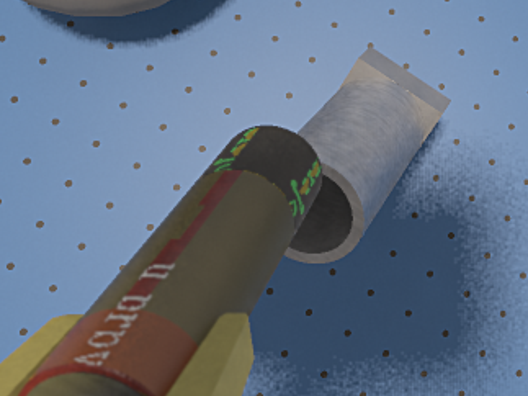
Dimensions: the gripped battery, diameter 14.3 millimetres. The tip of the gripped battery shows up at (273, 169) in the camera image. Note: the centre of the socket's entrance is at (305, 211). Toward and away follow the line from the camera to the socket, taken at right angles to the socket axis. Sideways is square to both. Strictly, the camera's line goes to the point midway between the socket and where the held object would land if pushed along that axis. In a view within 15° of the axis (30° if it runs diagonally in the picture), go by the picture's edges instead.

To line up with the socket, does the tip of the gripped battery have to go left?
No
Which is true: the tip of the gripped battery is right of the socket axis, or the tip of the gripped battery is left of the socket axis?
Left
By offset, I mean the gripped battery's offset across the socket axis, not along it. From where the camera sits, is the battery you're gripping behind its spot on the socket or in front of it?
In front
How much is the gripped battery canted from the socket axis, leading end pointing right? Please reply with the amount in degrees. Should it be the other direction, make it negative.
-5
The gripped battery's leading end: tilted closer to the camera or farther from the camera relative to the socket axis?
Farther
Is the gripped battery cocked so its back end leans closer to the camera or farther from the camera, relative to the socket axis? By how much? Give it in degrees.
5° closer
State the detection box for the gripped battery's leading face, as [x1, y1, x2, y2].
[222, 124, 322, 213]
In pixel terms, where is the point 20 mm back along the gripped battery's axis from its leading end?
(219, 247)
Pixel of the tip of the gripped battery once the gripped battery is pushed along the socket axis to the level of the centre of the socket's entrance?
(294, 147)
